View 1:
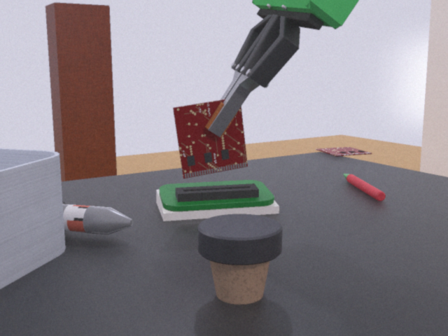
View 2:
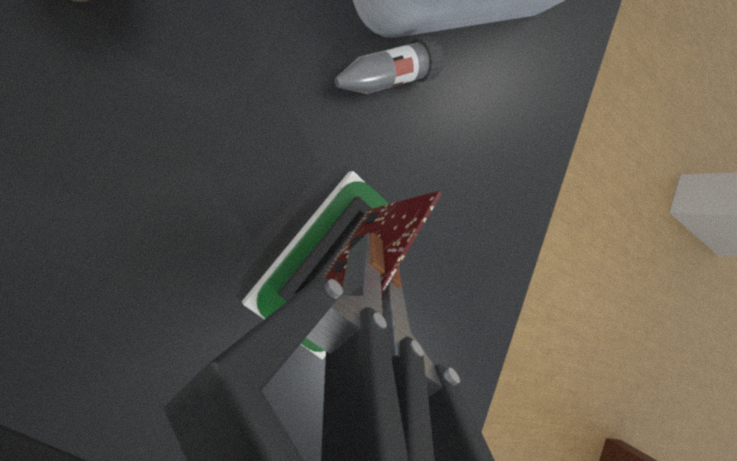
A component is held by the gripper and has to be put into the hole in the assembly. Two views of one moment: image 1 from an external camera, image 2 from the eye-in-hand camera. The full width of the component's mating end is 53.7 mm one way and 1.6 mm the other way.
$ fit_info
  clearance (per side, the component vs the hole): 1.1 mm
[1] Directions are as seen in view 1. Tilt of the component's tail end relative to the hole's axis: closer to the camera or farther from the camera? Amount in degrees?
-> closer, 0.4°
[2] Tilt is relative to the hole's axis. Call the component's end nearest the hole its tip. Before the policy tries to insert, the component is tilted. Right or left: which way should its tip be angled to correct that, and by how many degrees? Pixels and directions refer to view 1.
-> Left, 7.9 degrees
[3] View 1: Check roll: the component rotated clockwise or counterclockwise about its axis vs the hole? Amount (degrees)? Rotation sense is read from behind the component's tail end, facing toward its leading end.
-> counterclockwise, 1.5°
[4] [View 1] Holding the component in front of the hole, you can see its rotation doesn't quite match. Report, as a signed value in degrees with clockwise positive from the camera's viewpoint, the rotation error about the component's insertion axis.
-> -1.5 degrees
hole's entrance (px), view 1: x=217, y=188
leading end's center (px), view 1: x=215, y=172
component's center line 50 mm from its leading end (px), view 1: x=208, y=112
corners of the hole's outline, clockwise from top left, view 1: x=182, y=189, x=249, y=185, x=250, y=187, x=183, y=191
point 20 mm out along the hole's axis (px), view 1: x=217, y=165
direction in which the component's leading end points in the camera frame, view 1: [0.11, 0.94, 0.31]
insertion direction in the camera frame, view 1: [-0.02, 0.95, 0.31]
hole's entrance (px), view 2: x=331, y=252
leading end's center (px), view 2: x=340, y=252
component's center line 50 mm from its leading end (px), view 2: x=394, y=250
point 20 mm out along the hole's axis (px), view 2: x=342, y=255
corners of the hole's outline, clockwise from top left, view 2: x=359, y=210, x=364, y=214, x=300, y=297, x=294, y=293
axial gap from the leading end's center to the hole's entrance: 14 mm
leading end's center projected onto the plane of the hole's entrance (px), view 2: x=332, y=250
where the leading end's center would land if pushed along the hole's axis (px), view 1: x=215, y=188
